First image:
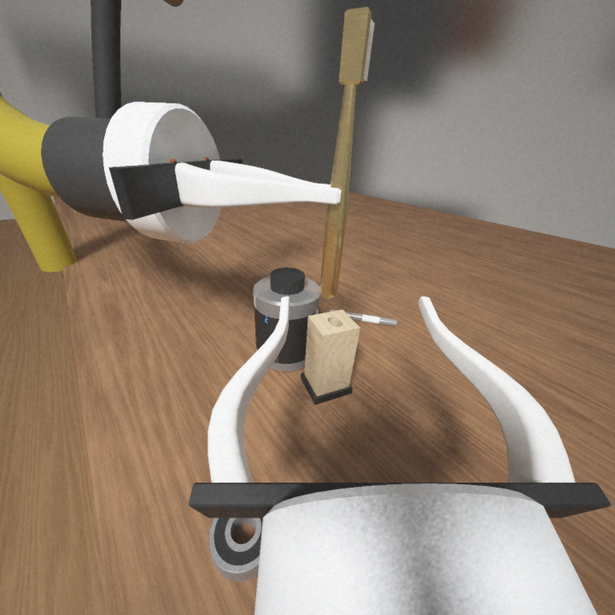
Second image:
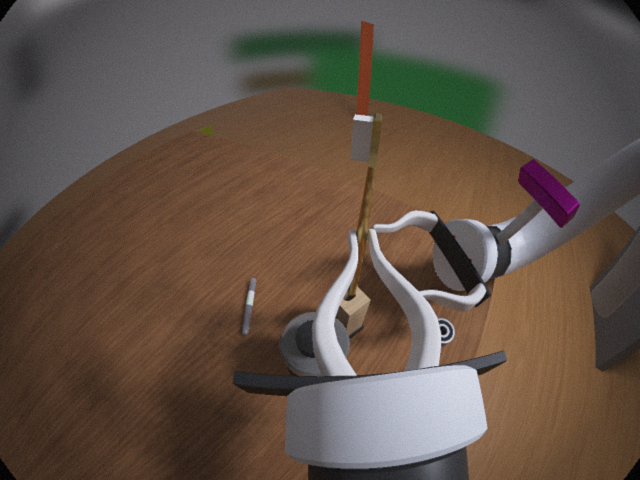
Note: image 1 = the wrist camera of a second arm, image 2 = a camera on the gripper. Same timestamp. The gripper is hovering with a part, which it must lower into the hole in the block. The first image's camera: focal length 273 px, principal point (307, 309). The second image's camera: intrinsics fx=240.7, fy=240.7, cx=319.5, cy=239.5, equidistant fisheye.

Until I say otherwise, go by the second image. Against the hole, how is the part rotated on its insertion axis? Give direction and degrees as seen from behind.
Anticlockwise 40°
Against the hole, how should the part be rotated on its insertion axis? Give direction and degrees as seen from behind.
Clockwise 40°
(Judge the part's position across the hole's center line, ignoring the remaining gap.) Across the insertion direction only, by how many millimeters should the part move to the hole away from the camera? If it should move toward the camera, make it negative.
+7.5 mm
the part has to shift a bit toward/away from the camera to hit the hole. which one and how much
away, 7.5 mm
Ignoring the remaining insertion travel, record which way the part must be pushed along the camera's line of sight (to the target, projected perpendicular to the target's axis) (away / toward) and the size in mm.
Away, 7.5 mm
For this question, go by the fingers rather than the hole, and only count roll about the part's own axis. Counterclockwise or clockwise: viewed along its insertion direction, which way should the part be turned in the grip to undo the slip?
It should be turned counterclockwise in the grip.
